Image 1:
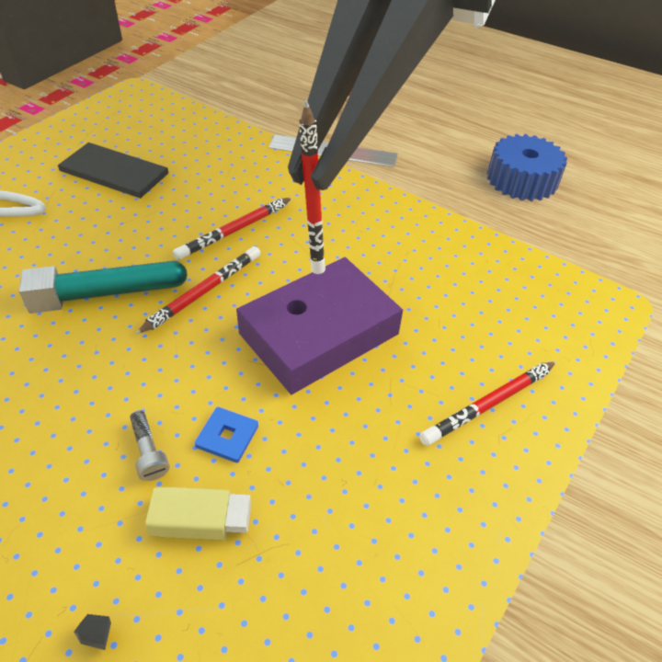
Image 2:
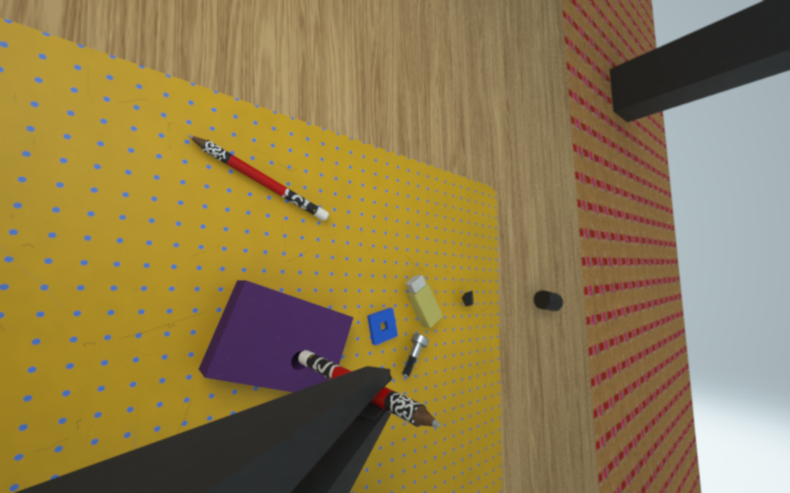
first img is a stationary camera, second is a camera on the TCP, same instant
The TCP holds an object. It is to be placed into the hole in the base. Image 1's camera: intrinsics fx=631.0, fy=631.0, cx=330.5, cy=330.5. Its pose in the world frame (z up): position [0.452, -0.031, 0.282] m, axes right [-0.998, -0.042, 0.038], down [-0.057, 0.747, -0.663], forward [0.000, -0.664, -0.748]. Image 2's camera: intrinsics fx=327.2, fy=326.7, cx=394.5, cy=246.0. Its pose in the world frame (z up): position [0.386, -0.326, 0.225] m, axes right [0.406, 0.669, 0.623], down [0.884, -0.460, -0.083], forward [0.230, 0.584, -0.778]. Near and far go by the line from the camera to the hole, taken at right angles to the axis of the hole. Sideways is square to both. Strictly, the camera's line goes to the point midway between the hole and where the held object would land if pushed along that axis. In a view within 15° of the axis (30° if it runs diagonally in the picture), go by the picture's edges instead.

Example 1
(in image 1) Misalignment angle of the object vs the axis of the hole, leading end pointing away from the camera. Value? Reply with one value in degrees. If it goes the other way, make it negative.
1
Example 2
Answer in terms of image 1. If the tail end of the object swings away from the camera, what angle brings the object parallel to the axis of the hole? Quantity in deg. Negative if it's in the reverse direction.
1
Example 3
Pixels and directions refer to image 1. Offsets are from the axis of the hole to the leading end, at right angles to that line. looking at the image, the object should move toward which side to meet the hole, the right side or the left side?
the left side
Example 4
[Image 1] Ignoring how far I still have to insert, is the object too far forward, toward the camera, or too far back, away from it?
It's too far back.
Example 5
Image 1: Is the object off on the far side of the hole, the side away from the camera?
Yes
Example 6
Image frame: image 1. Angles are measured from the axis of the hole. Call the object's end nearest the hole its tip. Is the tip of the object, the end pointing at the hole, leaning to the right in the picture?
Yes
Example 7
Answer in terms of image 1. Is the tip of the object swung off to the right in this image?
Yes.
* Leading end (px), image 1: (318, 270)
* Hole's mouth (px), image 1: (296, 306)
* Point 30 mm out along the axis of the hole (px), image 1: (296, 268)
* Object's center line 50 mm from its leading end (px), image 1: (312, 194)
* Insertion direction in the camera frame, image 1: [-0.04, 0.66, 0.75]
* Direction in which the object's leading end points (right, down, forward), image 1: [0.04, 0.66, 0.75]
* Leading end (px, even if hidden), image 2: (304, 356)
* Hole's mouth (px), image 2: (300, 360)
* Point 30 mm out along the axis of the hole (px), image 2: (321, 370)
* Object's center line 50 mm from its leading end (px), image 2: (355, 382)
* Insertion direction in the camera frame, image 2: [-0.62, 0.08, 0.78]
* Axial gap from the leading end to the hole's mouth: 26.0 mm
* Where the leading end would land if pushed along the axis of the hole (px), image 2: (287, 349)
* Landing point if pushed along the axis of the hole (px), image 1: (317, 303)
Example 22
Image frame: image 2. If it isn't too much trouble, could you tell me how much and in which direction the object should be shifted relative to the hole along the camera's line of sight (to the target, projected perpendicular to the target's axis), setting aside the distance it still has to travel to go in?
11.7 mm away from the camera
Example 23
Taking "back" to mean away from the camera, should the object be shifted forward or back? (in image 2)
back
